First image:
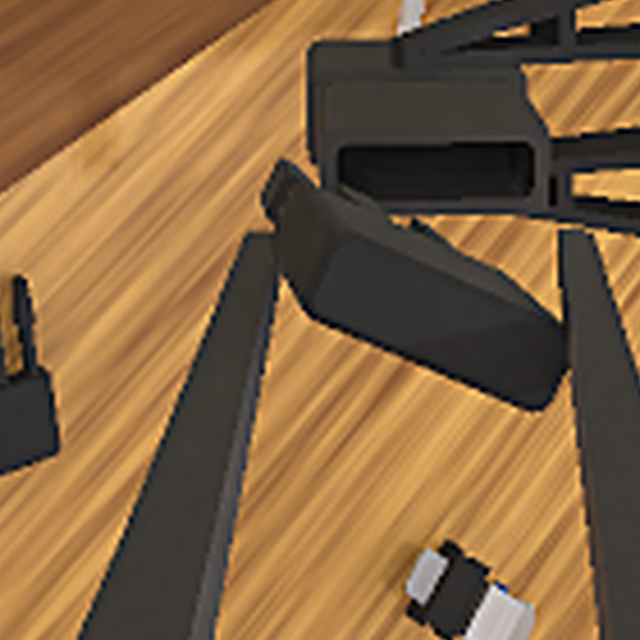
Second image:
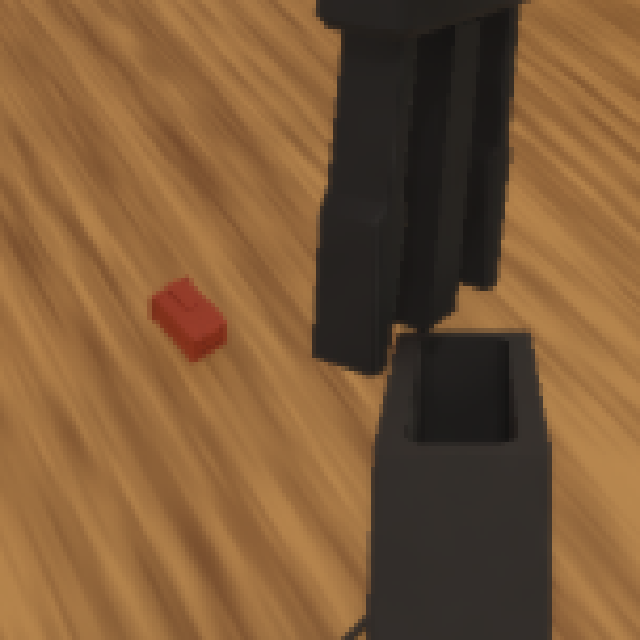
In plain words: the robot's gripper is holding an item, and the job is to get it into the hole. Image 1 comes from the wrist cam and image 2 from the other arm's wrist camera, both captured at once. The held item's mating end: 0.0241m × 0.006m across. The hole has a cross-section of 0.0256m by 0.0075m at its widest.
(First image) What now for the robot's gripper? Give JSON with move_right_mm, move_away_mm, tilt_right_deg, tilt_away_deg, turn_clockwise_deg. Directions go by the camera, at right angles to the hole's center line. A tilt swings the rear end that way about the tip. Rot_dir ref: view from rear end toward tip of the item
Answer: {"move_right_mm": 12.4, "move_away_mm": -2.0, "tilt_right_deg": -10, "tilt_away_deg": 2, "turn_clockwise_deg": -27}

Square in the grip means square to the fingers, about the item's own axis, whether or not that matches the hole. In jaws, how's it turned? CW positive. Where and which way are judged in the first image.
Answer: +27.0°

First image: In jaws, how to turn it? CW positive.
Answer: -27.0°

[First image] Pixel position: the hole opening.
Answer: (436, 171)

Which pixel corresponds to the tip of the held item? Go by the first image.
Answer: (344, 212)

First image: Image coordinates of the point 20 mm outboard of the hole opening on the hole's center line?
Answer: (451, 220)

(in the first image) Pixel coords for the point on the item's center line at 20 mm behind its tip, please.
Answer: (379, 252)

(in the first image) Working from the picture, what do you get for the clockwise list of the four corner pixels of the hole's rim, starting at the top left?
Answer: (336, 144), (534, 141), (533, 198), (336, 202)

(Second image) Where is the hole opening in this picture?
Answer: (463, 383)

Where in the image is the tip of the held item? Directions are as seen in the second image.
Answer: (411, 316)

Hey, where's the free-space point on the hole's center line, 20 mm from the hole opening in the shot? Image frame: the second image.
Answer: (467, 103)

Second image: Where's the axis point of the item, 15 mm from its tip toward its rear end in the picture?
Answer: (427, 135)

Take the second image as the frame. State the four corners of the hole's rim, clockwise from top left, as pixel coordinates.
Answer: (420, 337), (507, 336), (519, 443), (404, 444)

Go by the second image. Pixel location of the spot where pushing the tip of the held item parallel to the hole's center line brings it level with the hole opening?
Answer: (410, 340)

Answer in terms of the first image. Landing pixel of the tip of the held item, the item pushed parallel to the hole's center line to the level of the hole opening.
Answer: (344, 208)

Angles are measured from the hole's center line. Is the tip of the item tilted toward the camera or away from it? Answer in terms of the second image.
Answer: away

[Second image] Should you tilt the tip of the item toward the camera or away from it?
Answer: toward
